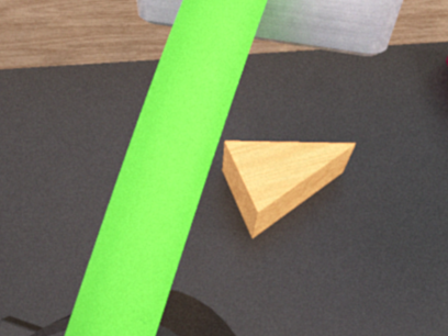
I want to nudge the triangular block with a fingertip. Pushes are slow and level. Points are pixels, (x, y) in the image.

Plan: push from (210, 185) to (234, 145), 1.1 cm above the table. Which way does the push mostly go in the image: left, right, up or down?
up

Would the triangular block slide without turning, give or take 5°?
No
